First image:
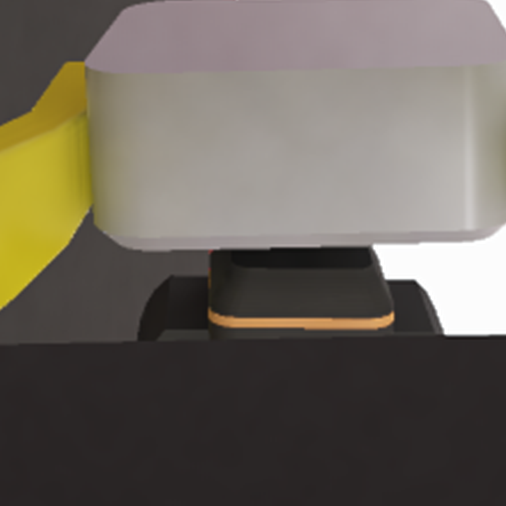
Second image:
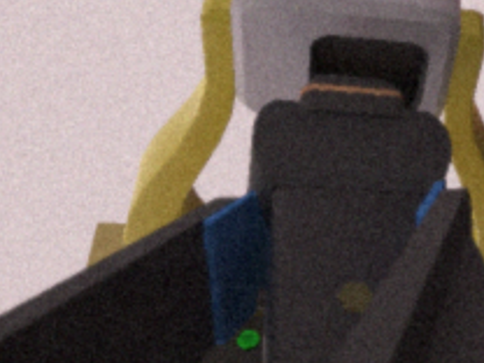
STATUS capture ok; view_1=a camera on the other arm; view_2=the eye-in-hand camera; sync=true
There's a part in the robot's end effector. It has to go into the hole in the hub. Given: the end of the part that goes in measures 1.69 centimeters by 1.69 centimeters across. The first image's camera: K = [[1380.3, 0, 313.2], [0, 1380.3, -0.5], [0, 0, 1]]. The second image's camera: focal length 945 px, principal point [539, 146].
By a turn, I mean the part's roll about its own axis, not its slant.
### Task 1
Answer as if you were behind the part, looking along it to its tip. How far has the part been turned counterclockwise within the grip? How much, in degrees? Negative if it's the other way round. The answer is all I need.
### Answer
-19.1

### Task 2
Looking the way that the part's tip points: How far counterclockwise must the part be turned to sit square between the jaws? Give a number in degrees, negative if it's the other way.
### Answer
+19.1

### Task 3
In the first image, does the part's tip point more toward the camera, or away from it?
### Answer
toward

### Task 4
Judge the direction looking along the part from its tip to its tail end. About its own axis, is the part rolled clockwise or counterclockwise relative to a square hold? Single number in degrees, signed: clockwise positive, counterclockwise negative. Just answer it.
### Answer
-19.1
